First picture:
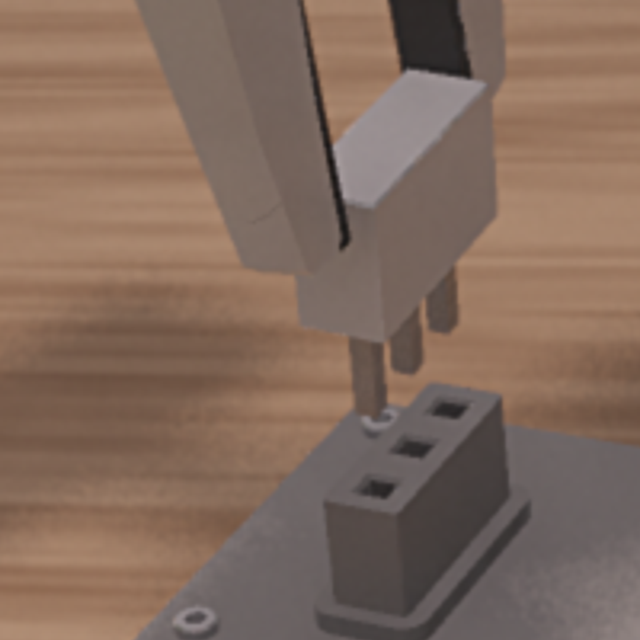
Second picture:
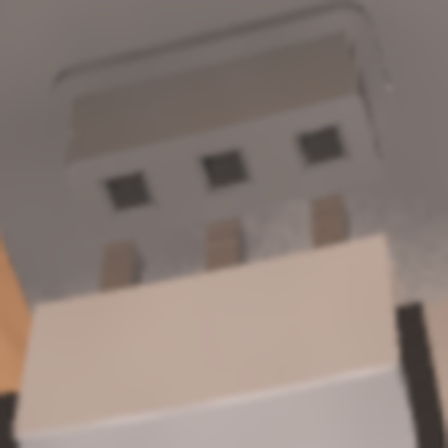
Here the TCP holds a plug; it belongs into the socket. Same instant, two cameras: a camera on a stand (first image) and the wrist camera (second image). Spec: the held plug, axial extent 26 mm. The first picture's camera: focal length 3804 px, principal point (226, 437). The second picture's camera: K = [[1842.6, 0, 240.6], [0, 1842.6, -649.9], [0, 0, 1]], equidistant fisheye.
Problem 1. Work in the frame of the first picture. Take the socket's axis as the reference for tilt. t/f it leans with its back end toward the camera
true
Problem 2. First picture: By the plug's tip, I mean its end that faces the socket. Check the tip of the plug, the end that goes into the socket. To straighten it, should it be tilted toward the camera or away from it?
Toward the camera
